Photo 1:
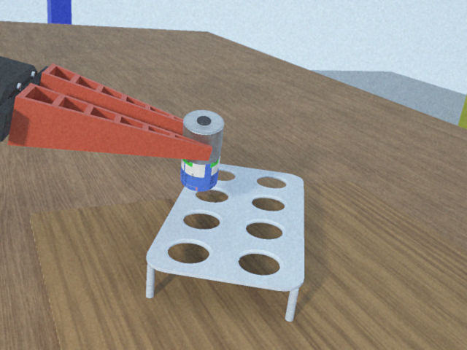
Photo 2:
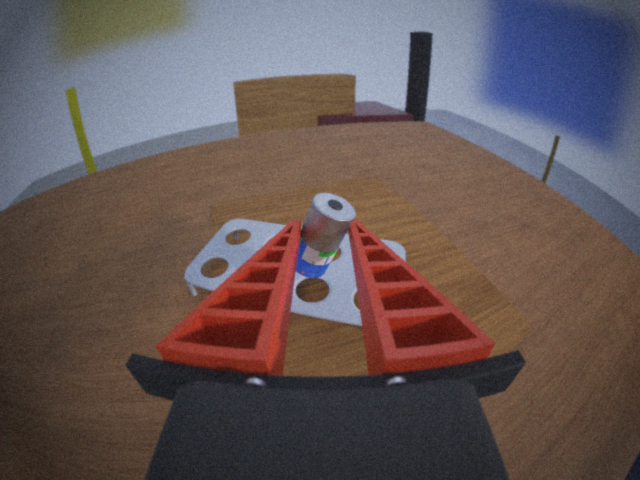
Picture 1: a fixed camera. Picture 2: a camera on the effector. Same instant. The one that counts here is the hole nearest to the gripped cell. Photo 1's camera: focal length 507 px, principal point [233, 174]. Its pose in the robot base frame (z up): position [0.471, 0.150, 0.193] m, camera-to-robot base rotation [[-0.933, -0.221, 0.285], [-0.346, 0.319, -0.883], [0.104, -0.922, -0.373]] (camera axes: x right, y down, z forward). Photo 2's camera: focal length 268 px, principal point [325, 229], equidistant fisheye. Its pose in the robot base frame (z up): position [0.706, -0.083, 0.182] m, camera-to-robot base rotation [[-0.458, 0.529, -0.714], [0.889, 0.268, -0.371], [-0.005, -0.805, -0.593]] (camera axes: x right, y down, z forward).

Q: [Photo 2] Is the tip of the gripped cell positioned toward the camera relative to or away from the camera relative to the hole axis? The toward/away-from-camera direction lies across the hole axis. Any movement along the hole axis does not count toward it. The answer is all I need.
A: toward
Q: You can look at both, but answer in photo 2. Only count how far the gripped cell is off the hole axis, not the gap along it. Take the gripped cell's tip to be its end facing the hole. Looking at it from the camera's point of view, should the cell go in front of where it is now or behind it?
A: behind
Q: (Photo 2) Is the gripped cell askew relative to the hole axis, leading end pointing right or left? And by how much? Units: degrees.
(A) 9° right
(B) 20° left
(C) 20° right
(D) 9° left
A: B
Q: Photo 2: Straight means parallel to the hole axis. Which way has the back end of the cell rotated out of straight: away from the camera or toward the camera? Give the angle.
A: Toward the camera, 4°
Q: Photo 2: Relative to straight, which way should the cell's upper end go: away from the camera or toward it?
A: Its upper end should go away from the camera.
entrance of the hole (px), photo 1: [201, 219]
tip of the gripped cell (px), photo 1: [198, 178]
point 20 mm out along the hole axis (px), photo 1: [204, 194]
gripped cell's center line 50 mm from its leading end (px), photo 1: [203, 121]
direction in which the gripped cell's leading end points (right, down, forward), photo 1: [-0.11, 0.73, 0.67]
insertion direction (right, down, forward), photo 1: [-0.10, 0.92, 0.37]
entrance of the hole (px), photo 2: [312, 288]
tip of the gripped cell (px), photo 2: [308, 263]
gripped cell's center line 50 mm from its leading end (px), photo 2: [335, 205]
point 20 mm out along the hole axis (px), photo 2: [311, 270]
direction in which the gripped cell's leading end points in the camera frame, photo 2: [-0.34, 0.74, 0.58]
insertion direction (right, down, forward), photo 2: [0.00, 0.81, 0.59]
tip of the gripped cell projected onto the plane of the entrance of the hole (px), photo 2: [310, 292]
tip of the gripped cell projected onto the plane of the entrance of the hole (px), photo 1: [195, 218]
